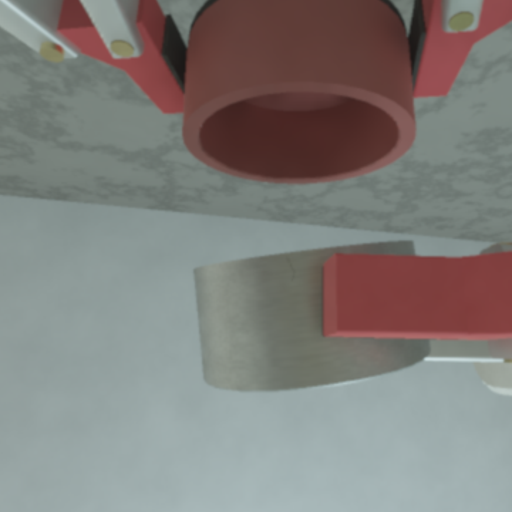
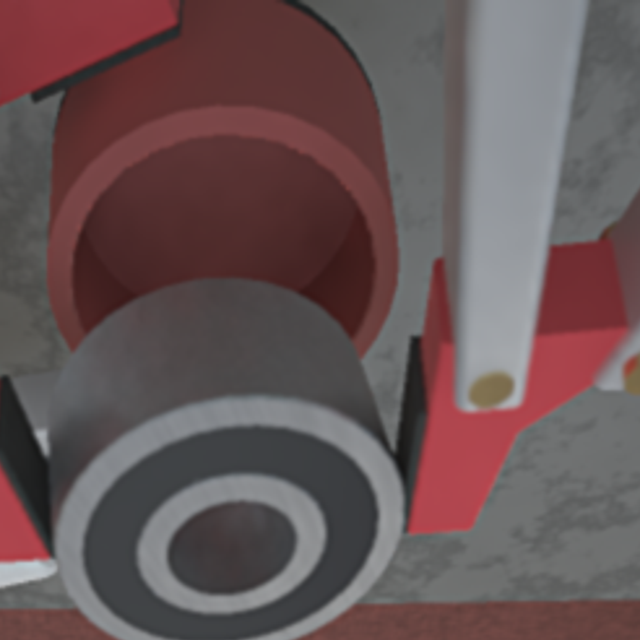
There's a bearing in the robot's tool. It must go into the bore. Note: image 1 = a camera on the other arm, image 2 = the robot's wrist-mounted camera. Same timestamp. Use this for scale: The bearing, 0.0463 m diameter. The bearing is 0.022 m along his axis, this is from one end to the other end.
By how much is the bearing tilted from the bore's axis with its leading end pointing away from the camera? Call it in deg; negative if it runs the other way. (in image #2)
+8

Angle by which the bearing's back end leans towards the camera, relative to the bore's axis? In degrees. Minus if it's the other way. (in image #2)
+8
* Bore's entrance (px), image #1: [299, 145]
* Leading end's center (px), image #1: [303, 256]
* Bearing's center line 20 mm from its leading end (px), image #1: [315, 351]
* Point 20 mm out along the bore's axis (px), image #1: [300, 226]
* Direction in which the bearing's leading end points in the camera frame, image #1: [-0.13, -0.98, 0.14]
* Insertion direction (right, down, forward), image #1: [-0.01, -0.96, 0.28]
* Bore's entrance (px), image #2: [222, 296]
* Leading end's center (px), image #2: [210, 438]
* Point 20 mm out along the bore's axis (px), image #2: [227, 397]
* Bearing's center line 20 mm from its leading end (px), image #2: [230, 541]
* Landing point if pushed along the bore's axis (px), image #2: [204, 298]
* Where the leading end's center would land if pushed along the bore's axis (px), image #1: [301, 140]

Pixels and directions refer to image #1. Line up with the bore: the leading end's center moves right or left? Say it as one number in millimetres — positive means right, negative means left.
-0.6

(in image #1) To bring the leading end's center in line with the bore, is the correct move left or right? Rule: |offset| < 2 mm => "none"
none
